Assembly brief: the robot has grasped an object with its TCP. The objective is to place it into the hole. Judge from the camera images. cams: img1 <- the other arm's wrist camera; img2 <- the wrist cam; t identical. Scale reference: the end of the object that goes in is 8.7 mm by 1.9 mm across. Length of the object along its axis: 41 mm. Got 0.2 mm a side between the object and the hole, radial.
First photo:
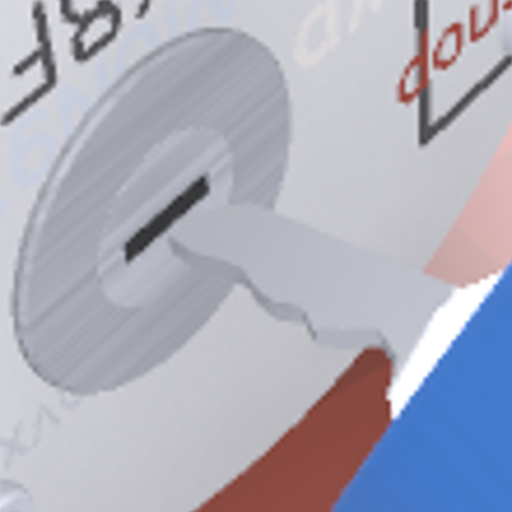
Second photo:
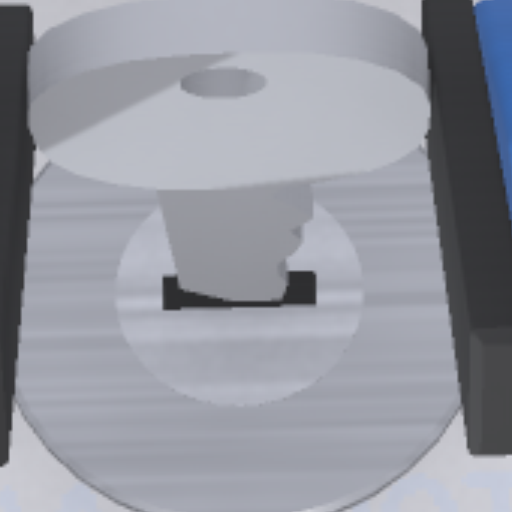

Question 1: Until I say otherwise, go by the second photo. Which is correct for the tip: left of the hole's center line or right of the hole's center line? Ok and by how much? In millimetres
right, 1.1 mm

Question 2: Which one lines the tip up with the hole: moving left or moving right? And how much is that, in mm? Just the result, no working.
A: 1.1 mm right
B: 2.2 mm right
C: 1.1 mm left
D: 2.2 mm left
C

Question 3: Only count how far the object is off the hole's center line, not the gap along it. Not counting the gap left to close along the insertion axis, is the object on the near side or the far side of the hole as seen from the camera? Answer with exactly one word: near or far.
near

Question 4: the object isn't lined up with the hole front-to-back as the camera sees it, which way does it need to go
back, away from the camera

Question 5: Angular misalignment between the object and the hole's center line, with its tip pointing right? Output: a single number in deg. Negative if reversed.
2

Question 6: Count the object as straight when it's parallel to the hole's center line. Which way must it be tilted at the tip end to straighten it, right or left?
left

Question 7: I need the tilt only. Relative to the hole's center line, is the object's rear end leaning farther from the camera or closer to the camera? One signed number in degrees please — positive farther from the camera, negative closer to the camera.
-8

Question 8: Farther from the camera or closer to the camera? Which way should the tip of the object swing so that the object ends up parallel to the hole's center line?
closer
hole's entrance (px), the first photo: x=166, y=217
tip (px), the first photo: x=181, y=233
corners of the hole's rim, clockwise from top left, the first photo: x=122, y=244, x=206, y=171, x=208, y=192, x=126, y=265
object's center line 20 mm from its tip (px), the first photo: x=403, y=328
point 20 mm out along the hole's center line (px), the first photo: x=382, y=340
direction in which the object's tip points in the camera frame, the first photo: [-0.80, -0.30, 0.51]
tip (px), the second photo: x=257, y=285
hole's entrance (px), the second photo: x=239, y=290
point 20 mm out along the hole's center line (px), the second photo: x=230, y=136
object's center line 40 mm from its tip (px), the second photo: x=219, y=33
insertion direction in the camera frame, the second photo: [0.05, 0.46, 0.89]
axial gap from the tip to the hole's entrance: 2.6 mm
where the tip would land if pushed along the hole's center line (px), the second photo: x=258, y=303
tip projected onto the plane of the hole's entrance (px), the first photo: x=155, y=218

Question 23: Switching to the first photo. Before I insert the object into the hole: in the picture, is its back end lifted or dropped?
Lifted
